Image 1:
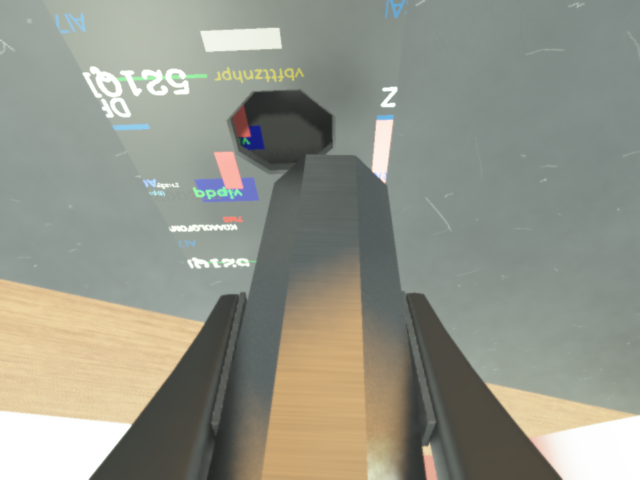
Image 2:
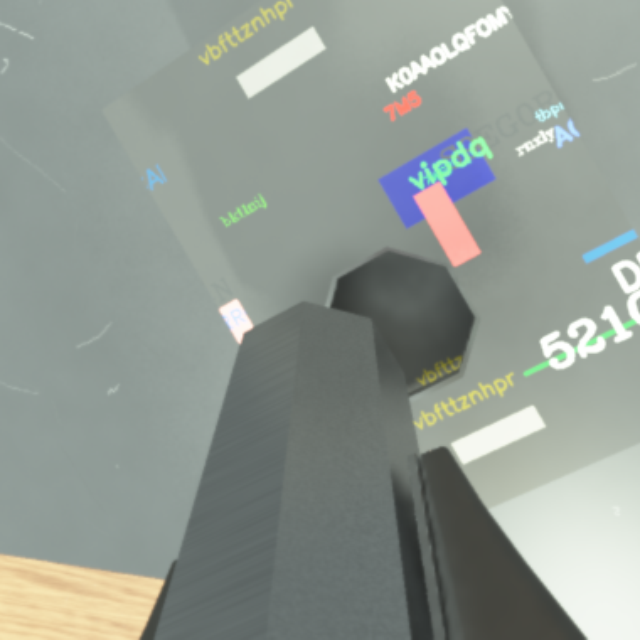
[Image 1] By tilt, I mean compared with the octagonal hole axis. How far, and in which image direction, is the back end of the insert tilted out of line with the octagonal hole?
3° to the left
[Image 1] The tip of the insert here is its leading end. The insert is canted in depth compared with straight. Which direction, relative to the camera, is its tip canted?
Away from the camera
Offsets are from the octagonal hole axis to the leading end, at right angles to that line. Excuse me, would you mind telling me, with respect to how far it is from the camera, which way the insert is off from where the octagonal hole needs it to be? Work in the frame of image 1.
Too far from the camera
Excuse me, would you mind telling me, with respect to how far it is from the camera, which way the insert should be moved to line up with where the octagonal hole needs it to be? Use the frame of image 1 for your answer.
Nearer the camera
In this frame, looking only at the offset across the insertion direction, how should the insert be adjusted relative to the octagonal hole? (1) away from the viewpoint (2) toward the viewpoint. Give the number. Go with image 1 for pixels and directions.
2
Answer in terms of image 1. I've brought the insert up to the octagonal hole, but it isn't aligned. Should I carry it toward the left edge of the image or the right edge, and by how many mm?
The left edge, 15 mm
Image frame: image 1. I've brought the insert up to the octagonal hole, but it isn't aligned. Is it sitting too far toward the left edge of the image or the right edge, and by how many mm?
The right edge, 15 mm
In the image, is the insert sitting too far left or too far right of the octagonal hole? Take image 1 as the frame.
Right
